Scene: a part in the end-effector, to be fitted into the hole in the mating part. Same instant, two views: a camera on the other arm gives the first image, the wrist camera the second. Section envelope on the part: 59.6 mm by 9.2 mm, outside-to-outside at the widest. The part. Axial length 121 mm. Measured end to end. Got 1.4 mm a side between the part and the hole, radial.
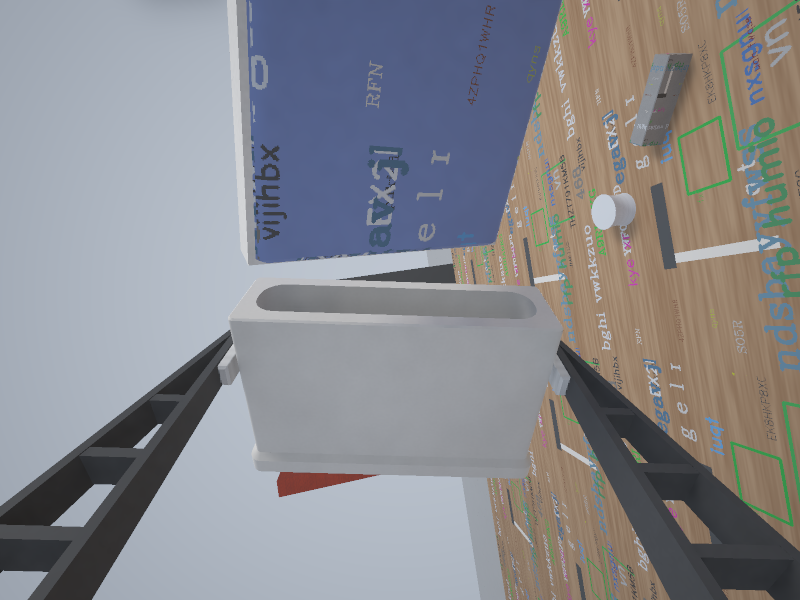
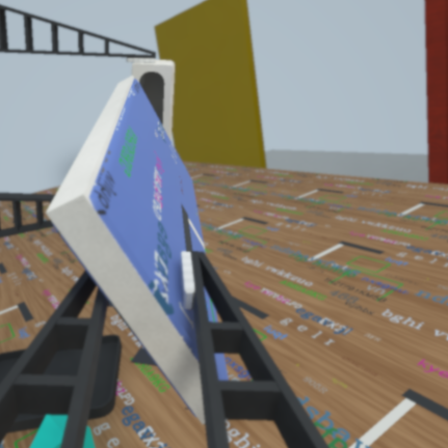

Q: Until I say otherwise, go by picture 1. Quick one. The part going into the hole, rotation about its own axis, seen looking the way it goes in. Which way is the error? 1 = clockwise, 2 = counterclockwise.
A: 2
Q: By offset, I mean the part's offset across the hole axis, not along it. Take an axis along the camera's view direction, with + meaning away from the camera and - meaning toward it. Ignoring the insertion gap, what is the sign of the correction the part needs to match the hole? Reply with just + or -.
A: -
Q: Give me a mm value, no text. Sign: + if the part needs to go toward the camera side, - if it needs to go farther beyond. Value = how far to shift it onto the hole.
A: 4.0
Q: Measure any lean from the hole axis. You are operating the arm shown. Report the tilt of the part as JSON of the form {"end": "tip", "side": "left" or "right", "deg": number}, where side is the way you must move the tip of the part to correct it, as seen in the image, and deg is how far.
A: {"end": "tip", "side": "right", "deg": 6}
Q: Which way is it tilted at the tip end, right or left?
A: left
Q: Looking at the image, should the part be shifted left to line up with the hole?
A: No
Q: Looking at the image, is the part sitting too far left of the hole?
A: Yes
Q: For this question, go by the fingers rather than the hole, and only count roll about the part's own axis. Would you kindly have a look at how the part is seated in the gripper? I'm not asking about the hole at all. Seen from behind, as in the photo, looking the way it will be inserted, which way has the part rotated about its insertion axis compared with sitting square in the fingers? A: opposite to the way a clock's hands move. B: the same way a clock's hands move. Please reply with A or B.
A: A
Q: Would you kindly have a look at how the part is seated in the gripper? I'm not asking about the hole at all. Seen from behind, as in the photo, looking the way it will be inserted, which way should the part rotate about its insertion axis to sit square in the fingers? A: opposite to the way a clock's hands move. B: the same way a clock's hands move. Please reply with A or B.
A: B
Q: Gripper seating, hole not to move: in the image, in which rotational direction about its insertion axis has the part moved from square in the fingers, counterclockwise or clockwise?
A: Counterclockwise
